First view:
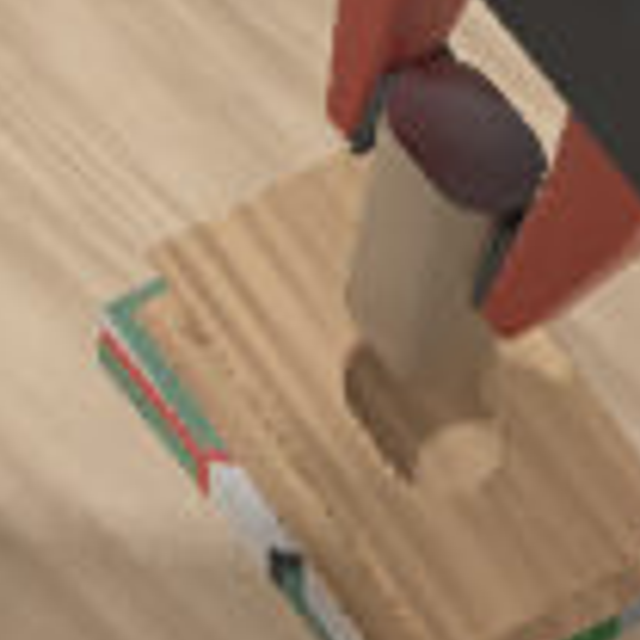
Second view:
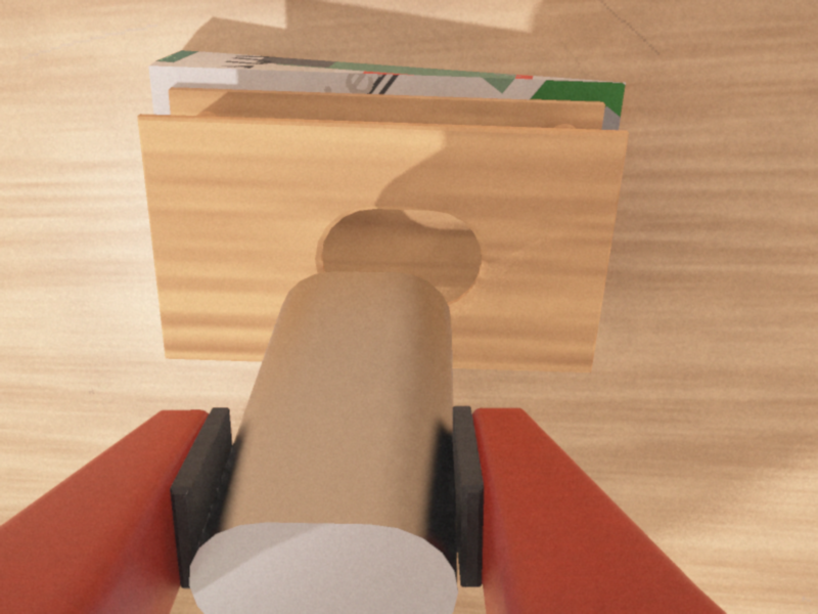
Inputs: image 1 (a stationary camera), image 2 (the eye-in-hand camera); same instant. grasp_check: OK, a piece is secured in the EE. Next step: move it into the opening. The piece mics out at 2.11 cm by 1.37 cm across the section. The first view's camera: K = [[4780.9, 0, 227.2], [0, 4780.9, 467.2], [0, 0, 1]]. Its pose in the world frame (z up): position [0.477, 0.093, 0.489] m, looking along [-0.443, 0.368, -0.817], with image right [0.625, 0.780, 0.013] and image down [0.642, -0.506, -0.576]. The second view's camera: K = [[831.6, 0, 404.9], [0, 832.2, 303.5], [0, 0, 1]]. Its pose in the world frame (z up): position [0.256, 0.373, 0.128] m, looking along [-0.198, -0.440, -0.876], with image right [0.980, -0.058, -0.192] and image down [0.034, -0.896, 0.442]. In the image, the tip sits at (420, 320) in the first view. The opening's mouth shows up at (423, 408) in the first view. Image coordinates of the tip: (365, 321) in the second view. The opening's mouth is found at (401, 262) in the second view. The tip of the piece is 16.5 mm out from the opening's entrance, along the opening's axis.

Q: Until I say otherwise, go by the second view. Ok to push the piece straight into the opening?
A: No. Twist the piece 2° clockwise, as seen from its tail end. Shift the piece 0.41 cm right and 0.09 cm closer to the camera. Then push it straight in.

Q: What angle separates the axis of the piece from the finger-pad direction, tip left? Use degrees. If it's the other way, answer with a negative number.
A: -2
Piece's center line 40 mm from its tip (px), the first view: (462, 146)
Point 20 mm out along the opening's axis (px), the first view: (449, 331)
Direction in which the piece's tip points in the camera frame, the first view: [-0.08, 0.45, 0.89]
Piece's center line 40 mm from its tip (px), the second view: (326, 566)
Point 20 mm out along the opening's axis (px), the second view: (399, 332)
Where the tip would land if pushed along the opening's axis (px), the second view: (371, 266)
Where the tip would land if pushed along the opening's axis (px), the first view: (400, 384)

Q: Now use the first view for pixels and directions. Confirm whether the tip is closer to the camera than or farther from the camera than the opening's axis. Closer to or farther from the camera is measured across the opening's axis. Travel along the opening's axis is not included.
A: Farther

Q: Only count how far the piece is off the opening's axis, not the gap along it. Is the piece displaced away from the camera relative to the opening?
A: Yes
